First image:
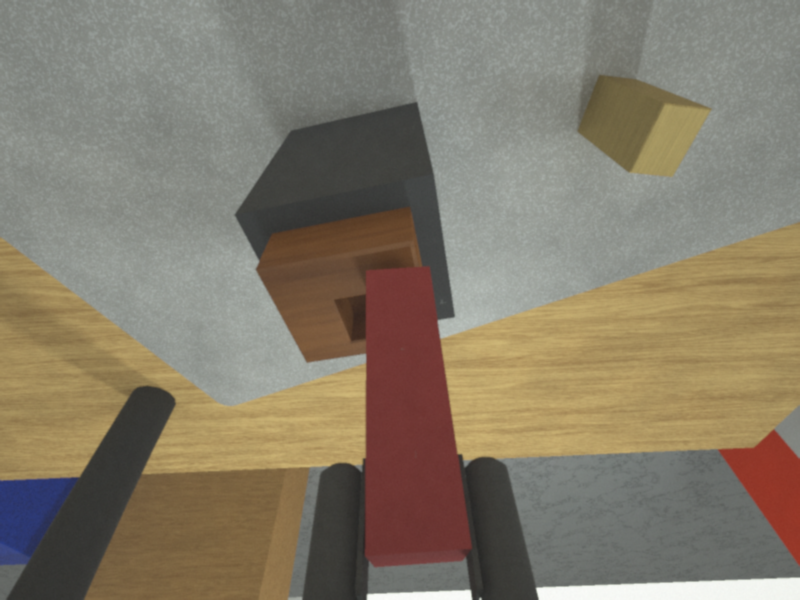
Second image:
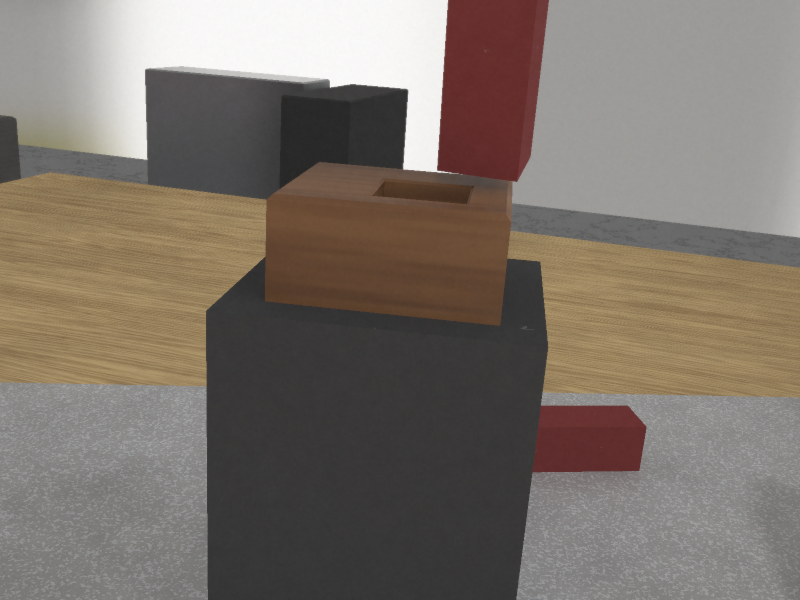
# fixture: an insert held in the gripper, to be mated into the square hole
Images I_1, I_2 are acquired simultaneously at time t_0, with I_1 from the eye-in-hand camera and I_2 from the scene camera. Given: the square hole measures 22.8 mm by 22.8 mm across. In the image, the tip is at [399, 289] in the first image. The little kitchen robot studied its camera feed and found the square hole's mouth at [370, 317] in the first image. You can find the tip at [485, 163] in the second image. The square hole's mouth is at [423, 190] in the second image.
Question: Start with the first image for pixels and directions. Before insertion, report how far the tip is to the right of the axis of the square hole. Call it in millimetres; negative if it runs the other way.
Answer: 10
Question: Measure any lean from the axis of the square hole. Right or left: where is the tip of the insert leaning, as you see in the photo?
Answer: left
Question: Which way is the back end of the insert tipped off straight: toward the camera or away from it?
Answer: The back end is tipped away from the camera.
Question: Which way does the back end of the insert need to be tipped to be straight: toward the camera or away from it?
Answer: The back end needs to be tipped toward the camera.
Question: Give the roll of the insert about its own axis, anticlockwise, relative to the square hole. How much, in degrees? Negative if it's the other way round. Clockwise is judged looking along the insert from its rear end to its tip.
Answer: -8.9
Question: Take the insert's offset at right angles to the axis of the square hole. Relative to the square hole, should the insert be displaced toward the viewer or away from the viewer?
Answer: Away from the viewer
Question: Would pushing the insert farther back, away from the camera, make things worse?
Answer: No
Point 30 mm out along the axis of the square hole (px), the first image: [367, 380]
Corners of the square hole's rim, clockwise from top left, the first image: [333, 300], [393, 290], [405, 333], [350, 342]
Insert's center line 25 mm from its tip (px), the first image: [403, 351]
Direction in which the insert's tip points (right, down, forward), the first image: [-0.06, -0.76, 0.64]
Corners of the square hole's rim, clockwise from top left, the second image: [384, 178], [471, 186], [466, 203], [370, 195]
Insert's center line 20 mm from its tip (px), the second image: [492, 87]
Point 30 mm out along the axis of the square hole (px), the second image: [432, 65]
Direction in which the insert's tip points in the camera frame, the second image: [-0.04, 0.88, 0.47]
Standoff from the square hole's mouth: 6 mm
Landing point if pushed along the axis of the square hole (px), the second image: [483, 184]
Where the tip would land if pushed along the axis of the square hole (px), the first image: [398, 279]
